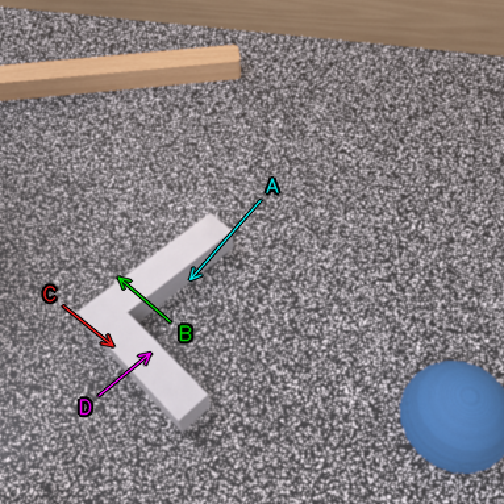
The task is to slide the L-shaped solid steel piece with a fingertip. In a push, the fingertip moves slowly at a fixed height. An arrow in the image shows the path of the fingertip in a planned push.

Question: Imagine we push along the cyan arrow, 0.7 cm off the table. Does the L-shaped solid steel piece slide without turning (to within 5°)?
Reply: Yes
